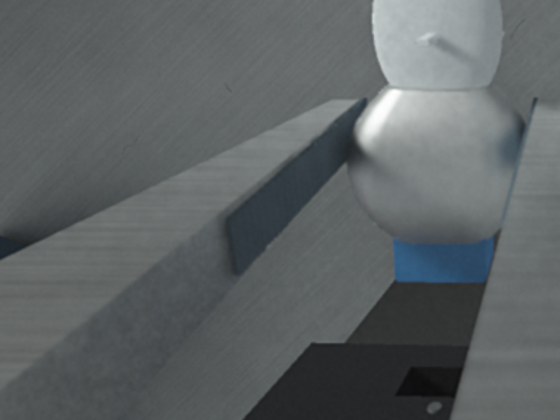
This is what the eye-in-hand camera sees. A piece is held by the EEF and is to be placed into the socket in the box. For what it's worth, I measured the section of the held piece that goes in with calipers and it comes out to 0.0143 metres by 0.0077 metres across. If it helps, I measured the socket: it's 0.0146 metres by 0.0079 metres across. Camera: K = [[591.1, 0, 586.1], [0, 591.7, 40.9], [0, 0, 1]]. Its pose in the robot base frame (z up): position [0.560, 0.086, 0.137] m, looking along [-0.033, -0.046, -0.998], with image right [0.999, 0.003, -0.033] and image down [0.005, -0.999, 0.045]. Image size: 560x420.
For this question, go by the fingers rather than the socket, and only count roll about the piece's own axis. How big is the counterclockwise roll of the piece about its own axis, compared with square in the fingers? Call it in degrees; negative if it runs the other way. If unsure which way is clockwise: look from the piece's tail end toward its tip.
0
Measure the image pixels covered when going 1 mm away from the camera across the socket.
3.7
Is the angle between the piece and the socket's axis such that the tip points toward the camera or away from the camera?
Away
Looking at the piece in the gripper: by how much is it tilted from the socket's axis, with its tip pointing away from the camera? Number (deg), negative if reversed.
+7
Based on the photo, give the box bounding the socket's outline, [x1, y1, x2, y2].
[394, 366, 495, 398]
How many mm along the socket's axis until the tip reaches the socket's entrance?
18.9 mm
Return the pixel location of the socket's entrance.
(446, 381)
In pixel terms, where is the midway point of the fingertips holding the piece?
(451, 116)
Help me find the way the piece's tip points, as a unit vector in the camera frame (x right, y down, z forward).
[-0.01, 0.98, 0.18]
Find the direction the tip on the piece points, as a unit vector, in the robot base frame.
[-0.01, -0.99, -0.13]
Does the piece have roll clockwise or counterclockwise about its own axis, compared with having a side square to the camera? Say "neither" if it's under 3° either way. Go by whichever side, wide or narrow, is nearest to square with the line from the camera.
Clockwise
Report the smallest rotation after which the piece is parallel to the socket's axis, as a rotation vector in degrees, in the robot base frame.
[-8, 0, 1]
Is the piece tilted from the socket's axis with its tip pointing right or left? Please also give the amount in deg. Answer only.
1° right
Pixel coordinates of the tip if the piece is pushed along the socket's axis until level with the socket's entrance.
(447, 381)
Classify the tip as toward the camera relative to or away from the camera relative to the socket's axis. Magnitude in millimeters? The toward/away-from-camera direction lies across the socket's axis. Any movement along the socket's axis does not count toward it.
0.1 mm toward
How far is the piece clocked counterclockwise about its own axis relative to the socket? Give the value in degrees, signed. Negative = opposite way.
+2
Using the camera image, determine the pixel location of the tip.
(446, 269)
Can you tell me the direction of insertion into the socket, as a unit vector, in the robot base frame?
[0.00, -1.00, 0.00]
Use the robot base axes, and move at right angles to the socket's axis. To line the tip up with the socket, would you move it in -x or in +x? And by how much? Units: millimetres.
0.1 mm -x
